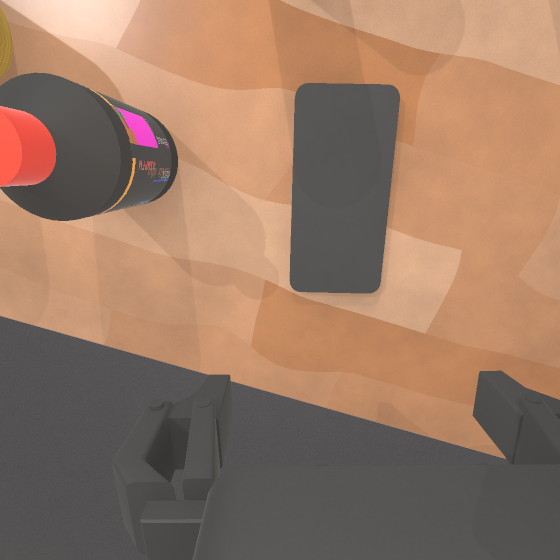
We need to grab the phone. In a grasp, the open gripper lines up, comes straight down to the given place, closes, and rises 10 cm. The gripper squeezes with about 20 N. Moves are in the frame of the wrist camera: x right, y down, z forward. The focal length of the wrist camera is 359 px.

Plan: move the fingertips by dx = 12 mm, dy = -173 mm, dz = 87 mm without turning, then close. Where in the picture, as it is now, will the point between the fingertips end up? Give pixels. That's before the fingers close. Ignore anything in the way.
(343, 74)

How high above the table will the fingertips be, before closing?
6 mm

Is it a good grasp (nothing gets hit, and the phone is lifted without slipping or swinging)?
No.

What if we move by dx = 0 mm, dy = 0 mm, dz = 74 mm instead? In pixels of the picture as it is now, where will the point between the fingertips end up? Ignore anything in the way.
(327, 355)

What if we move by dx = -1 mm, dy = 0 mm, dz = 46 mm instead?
(331, 366)
